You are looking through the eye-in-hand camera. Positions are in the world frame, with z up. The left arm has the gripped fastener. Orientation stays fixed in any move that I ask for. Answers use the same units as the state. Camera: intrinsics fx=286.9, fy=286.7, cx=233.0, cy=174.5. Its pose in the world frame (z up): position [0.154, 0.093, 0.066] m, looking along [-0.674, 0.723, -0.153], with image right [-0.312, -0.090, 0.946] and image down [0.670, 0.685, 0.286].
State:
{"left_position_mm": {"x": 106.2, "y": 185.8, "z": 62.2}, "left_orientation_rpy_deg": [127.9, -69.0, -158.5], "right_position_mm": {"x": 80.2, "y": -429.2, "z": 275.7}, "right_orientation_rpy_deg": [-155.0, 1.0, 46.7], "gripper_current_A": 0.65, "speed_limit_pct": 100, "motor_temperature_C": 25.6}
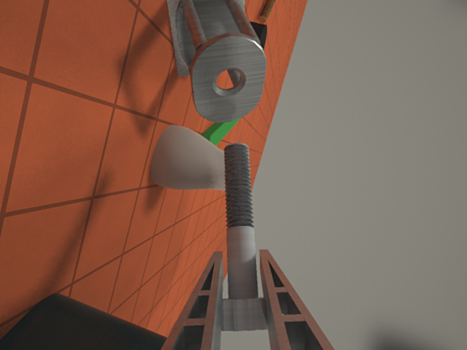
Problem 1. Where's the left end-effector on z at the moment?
62.2 mm
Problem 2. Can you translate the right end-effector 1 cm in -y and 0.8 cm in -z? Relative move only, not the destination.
{"x": 0.0, "y": -10.0, "z": -8.0}
